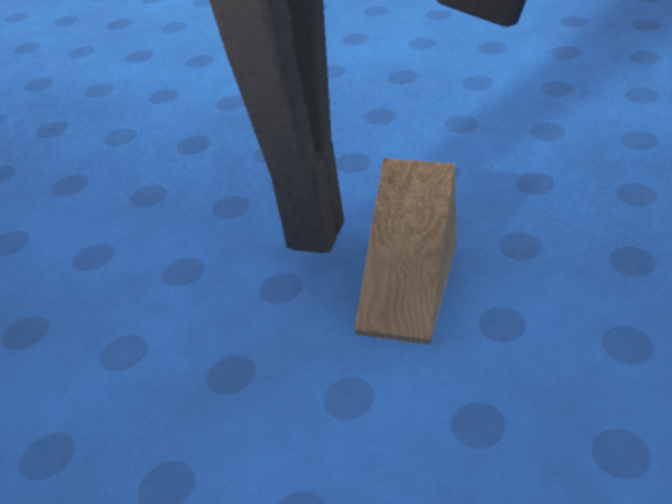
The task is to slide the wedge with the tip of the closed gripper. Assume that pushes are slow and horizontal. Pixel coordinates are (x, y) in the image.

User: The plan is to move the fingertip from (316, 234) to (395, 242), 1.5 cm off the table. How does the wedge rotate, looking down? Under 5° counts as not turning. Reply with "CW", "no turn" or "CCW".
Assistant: no turn
